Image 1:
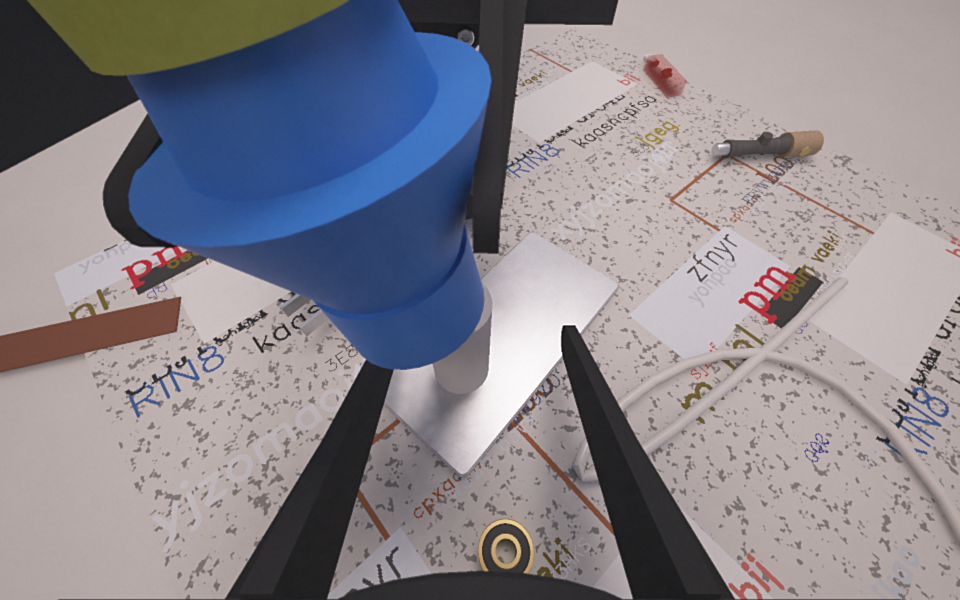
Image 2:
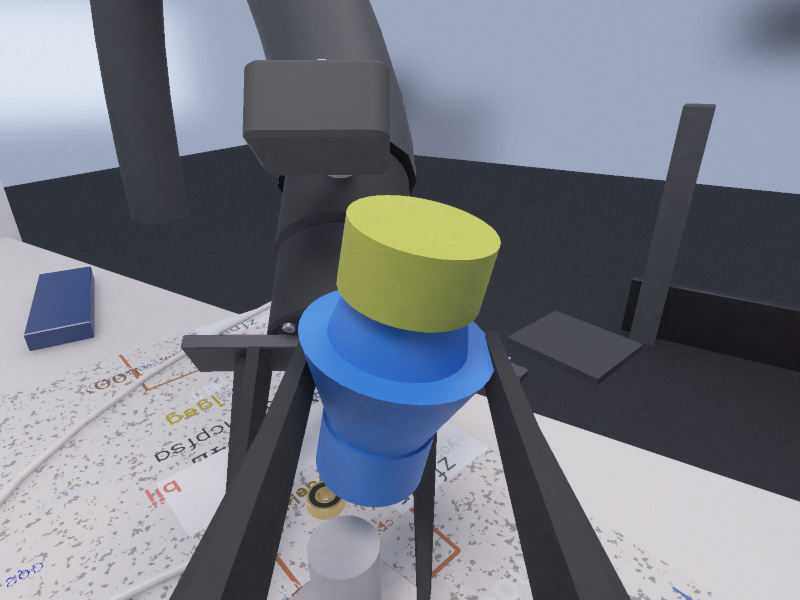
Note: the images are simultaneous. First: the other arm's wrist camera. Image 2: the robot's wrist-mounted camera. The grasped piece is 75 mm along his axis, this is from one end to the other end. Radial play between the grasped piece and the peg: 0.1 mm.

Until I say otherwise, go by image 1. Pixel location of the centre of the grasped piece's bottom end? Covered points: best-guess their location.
(415, 306)

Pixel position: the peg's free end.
(455, 303)

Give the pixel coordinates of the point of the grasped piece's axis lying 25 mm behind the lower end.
(370, 223)

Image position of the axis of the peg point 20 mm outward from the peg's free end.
(451, 259)

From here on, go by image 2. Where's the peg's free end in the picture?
(343, 545)

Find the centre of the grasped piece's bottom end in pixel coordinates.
(369, 461)

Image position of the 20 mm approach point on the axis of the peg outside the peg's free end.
(340, 494)

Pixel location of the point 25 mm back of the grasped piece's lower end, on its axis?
(384, 396)

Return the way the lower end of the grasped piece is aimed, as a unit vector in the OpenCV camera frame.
[-0.19, 0.85, 0.49]

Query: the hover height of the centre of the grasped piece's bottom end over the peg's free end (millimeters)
19

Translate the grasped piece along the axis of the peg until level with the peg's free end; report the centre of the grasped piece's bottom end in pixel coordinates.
(371, 508)

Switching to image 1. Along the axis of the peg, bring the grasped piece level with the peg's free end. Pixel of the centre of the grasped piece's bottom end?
(425, 344)

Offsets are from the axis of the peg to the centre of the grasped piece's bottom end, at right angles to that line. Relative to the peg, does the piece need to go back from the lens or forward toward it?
Back from the lens, 11 mm.

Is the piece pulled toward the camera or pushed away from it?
pulled

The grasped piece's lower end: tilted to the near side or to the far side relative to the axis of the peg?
near side

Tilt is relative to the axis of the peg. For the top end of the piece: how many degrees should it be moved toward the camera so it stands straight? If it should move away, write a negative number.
+7°

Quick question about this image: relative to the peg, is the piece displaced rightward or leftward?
It's displaced leftward.

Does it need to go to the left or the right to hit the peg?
right

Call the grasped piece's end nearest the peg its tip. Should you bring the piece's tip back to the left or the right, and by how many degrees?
The left, 10°

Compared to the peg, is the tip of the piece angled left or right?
Right.
